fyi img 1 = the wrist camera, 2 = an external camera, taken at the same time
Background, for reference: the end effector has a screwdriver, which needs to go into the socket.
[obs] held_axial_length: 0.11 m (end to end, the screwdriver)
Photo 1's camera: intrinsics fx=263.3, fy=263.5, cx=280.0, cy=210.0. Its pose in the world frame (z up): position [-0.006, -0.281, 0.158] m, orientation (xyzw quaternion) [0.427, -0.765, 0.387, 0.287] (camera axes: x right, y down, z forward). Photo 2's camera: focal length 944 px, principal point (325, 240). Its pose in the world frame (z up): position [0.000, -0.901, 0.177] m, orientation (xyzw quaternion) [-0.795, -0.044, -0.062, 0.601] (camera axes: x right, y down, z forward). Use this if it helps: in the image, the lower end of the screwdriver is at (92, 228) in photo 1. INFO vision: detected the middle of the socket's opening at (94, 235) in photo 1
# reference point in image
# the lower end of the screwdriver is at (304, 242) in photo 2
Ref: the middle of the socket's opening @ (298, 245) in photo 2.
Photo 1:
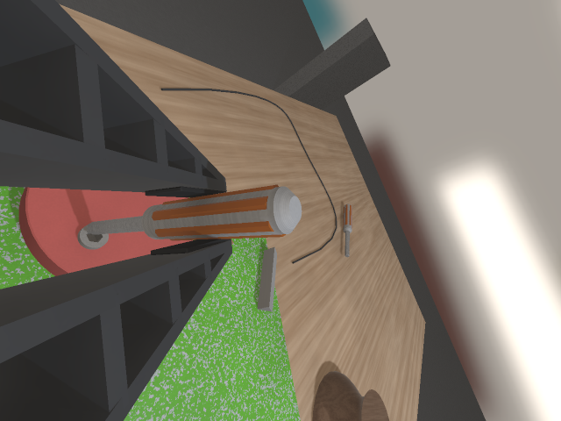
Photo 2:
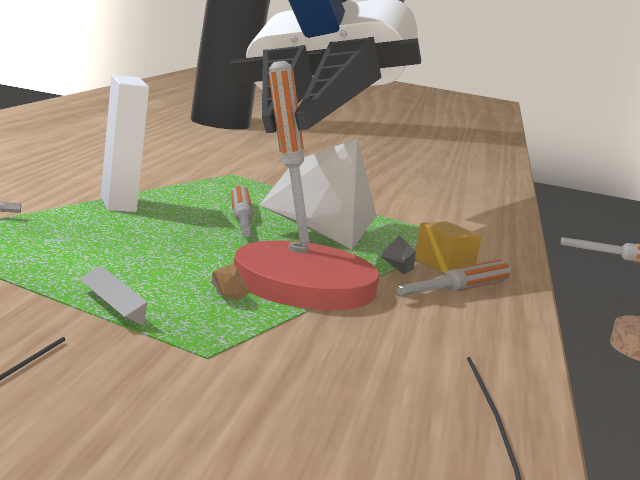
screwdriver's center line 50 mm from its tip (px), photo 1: (157, 222)
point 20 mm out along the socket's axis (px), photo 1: (112, 222)
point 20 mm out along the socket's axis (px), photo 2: (303, 213)
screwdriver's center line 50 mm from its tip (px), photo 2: (293, 162)
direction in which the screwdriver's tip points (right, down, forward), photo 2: [0.13, 0.96, 0.25]
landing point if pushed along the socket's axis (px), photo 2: (304, 246)
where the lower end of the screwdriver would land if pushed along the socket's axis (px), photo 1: (90, 229)
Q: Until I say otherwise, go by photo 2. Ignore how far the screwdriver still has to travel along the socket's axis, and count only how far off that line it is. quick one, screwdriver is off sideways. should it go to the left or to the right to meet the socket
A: to the left
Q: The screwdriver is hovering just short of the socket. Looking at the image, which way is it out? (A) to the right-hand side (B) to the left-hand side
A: A
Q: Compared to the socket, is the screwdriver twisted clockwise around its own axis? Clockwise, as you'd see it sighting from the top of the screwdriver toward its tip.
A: yes
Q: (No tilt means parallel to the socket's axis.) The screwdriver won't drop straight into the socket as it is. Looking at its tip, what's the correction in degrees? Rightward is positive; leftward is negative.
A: -16.1°
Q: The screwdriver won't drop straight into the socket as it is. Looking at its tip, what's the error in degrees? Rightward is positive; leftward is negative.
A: +16.1°
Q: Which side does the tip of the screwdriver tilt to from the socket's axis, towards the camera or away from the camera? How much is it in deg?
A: towards, 1.2°
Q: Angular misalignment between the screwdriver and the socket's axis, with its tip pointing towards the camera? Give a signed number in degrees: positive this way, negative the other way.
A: 1.2
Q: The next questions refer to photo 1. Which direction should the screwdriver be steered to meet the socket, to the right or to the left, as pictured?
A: It should be steered to the right.
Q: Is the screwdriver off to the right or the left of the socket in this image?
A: The left
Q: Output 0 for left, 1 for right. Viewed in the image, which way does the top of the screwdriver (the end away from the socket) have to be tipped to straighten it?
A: 0
